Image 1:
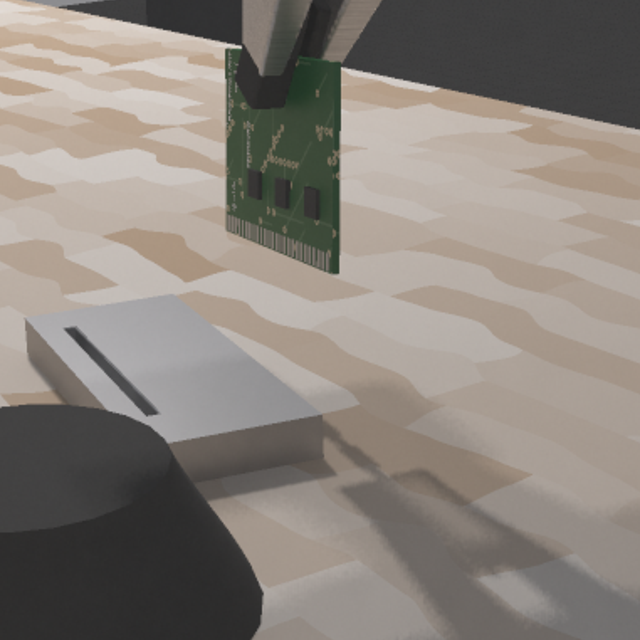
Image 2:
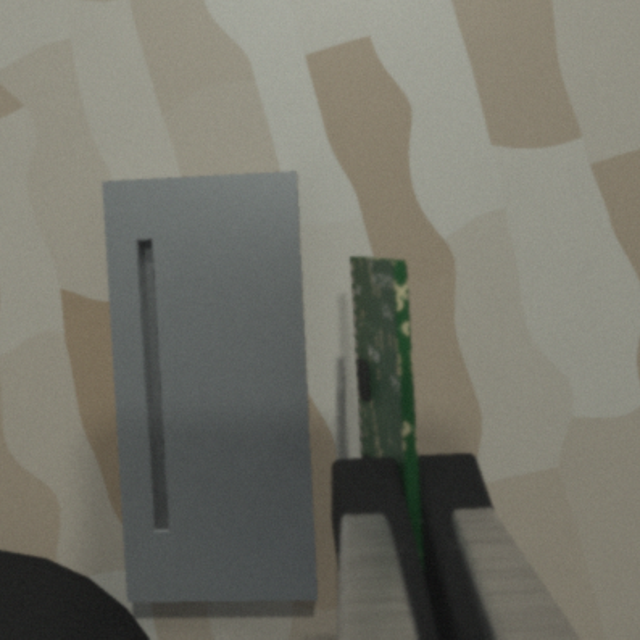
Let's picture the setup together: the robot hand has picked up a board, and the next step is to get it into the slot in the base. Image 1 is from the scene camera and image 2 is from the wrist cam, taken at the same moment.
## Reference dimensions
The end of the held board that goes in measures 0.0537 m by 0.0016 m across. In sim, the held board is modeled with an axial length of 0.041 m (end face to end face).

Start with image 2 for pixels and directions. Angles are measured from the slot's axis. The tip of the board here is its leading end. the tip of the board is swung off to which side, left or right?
left

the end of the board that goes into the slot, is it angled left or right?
left

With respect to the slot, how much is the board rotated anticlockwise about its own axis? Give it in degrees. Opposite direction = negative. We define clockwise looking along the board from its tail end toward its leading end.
0

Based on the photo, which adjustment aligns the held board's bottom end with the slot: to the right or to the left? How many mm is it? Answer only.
left, 36.7 mm

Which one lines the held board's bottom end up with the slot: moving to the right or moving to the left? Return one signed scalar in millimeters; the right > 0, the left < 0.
-36.7

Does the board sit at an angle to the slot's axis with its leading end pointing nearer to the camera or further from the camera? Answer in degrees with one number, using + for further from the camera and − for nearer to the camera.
+6

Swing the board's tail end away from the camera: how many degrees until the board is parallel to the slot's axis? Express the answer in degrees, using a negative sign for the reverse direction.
+6
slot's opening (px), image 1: (108, 367)
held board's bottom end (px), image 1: (278, 251)
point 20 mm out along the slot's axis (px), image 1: (102, 275)
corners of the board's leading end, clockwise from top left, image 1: (227, 231), (233, 231), (337, 274), (330, 274)
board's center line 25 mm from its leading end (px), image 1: (278, 131)
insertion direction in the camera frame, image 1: [0.07, 0.97, 0.25]
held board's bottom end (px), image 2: (363, 424)
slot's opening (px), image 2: (152, 386)
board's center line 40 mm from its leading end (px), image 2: (412, 499)
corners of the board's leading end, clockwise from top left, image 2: (349, 260), (359, 260), (378, 591), (368, 592)
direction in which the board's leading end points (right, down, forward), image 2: [0.01, 0.05, 1.00]
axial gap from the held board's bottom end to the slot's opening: 19.9 mm
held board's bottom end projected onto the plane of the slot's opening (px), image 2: (357, 391)
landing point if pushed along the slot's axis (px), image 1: (281, 341)
